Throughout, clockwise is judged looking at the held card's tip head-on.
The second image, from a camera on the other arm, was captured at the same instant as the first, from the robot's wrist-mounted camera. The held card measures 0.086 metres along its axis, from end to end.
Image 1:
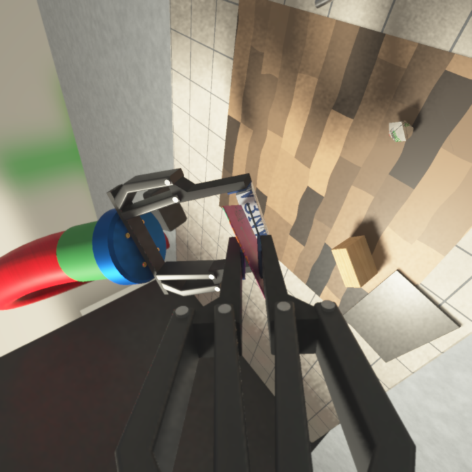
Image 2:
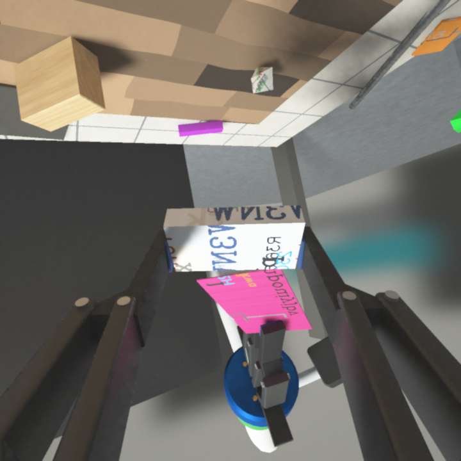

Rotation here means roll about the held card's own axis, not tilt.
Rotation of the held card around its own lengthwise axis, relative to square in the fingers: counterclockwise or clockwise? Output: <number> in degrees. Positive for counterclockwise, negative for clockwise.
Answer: -22

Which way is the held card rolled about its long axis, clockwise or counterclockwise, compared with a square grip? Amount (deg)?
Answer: 22° clockwise

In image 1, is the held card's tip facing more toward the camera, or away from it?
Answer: Away
